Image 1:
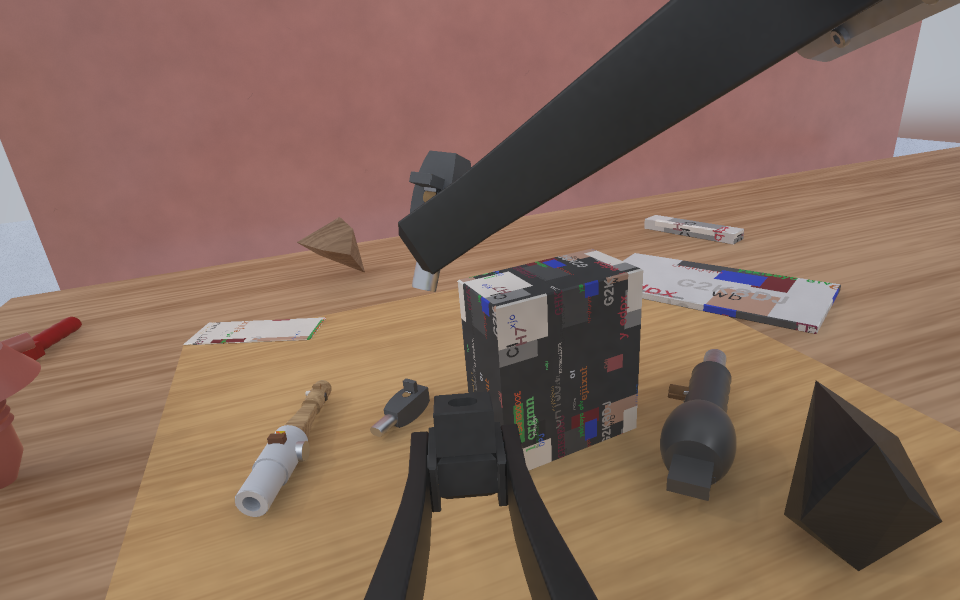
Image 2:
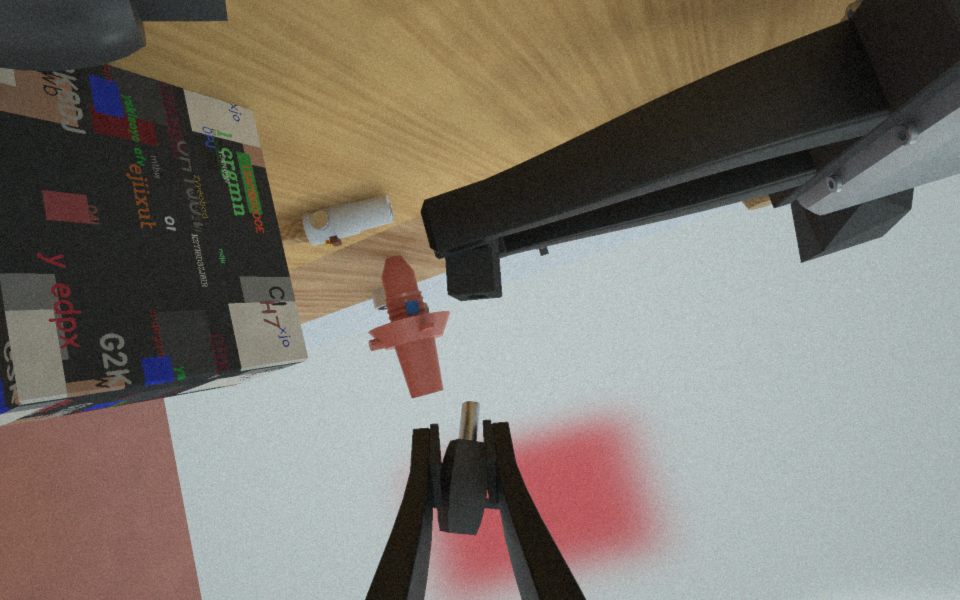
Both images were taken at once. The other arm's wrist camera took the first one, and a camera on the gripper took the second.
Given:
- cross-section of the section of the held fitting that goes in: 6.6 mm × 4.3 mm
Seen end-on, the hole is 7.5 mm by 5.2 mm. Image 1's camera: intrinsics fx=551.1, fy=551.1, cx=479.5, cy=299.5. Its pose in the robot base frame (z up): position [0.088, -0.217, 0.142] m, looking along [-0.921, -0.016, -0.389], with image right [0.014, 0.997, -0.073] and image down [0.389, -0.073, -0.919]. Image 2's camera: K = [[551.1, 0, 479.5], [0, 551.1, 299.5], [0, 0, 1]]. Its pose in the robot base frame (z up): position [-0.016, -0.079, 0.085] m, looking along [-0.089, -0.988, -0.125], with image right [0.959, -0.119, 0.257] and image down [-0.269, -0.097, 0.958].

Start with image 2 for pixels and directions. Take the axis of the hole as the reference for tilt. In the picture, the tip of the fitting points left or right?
right
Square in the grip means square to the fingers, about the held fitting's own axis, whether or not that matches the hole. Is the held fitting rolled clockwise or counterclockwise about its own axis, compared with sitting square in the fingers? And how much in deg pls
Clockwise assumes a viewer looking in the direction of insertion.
clockwise, 20.3 degrees
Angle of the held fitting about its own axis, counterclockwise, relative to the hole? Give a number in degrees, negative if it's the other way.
-31.7
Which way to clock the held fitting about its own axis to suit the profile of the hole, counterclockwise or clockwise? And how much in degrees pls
counterclockwise, 31.7 degrees
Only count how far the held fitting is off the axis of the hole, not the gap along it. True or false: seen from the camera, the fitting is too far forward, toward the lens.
False
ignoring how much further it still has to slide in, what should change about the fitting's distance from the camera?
make it closer
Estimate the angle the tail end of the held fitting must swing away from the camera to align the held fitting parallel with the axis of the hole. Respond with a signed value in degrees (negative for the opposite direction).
14.1
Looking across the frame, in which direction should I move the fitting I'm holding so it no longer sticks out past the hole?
To the right.
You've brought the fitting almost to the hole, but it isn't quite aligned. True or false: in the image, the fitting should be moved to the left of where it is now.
False
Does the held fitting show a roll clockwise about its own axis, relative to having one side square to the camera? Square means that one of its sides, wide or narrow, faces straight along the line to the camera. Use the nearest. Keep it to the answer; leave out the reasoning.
yes
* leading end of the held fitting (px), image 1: (423, 289)
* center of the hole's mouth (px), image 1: (462, 401)
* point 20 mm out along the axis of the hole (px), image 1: (457, 325)
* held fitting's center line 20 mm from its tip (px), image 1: (439, 209)
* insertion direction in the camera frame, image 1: [0.06, 0.98, 0.21]
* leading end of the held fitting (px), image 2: (471, 403)
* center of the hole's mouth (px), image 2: (476, 296)
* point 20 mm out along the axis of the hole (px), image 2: (481, 371)
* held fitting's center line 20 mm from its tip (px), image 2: (463, 478)
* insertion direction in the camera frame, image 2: [-0.07, -0.99, 0.12]
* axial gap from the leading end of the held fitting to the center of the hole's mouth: 28.6 mm
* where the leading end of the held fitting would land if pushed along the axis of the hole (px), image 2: (464, 301)
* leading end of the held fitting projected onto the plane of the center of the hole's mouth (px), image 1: (432, 397)
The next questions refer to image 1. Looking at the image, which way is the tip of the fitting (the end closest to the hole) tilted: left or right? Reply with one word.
left
